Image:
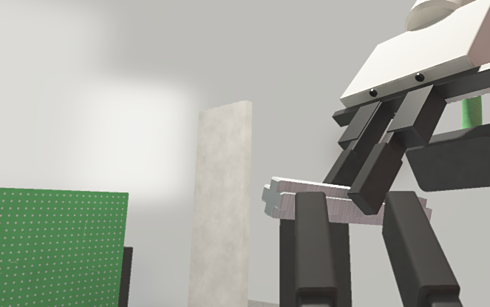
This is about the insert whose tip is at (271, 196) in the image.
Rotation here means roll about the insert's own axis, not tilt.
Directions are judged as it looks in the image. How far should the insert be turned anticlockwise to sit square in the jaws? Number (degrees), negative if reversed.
17
